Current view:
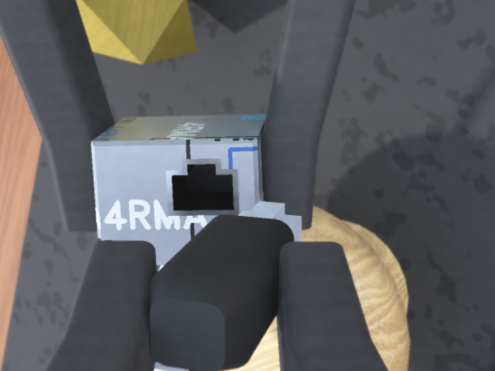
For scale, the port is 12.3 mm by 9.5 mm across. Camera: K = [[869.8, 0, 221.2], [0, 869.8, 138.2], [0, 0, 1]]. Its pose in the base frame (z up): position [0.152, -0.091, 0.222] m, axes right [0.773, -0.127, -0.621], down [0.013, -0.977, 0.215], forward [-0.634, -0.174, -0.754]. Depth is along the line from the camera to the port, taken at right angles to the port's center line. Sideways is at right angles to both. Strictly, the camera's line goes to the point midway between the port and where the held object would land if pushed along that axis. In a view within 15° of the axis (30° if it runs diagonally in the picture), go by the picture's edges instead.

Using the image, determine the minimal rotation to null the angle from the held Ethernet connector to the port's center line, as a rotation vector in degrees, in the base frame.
[0, 10, 0]
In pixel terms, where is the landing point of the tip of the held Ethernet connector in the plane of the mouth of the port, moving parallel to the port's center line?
(274, 217)
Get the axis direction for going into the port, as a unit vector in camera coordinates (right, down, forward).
[0.12, -0.19, 0.97]
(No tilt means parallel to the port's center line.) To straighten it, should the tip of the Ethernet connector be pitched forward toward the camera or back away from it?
The tip should be pitched back away from the camera.
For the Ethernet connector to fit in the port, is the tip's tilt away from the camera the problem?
No
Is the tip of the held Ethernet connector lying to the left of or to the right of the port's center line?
Right
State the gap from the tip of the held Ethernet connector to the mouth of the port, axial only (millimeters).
8
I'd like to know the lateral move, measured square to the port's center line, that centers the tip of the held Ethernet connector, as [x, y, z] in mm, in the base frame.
[-11.7, 6.5, 7.2]
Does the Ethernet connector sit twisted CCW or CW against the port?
It sits twisted 3° CW.
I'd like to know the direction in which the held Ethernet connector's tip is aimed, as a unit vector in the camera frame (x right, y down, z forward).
[0.30, -0.21, 0.93]
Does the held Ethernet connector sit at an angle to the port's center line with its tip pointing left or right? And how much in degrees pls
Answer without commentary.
9 deg right
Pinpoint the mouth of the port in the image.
(202, 192)
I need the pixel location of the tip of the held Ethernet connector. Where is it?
(271, 229)
